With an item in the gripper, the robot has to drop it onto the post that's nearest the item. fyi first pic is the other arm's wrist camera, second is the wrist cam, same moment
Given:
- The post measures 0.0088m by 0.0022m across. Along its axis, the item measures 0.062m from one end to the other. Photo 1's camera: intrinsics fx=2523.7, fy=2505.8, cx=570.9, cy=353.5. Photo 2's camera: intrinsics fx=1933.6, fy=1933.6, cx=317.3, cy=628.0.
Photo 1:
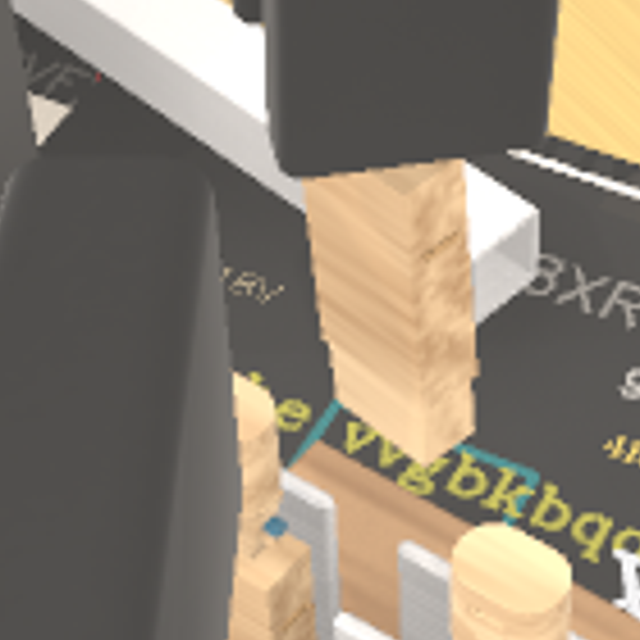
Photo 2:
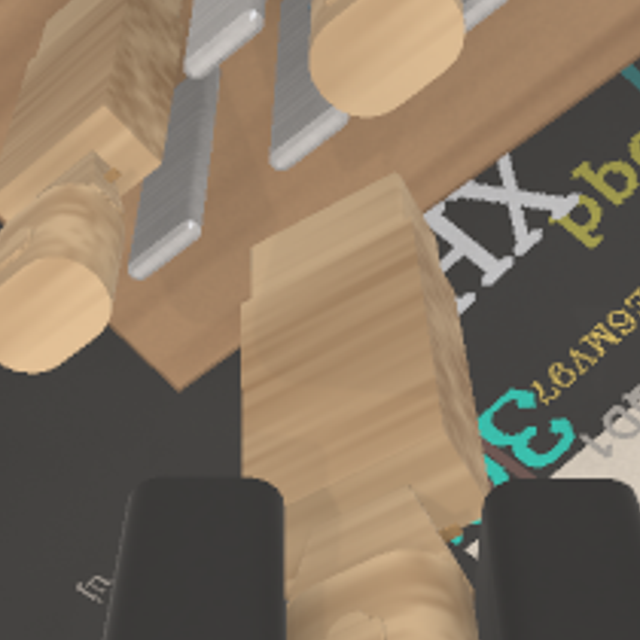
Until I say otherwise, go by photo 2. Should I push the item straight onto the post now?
No. Swing the item's rear end 3 deg to the left and 2 deg further from the camera, pivoting on its leading end. Twist it 11 deg anticlockwise, as seen from its rear end. Move the item 3.2 mm to the left and 1.9 mm further from the camera. Then push it straight on.
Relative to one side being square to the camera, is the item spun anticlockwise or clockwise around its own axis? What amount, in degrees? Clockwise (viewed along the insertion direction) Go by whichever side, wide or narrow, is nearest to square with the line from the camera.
Anticlockwise, 24 deg
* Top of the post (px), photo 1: (432, 559)
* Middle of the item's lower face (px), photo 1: (405, 415)
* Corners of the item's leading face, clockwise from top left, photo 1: (334, 400), (386, 363), (476, 431), (425, 470)
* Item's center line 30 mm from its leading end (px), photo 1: (385, 209)
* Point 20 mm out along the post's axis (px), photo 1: (430, 447)
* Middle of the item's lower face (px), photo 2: (343, 243)
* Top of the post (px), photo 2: (308, 141)
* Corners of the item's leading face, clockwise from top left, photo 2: (247, 246), (397, 168), (437, 240), (291, 314)
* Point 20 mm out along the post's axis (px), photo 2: (303, 251)
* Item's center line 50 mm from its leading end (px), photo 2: (376, 619)
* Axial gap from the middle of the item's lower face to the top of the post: 21.9 mm
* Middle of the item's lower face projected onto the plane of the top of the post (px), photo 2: (344, 123)
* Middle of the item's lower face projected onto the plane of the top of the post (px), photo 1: (408, 540)
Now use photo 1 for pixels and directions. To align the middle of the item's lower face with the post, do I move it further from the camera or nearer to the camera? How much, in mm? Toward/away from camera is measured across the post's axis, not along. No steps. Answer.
Nearer, 2.8 mm
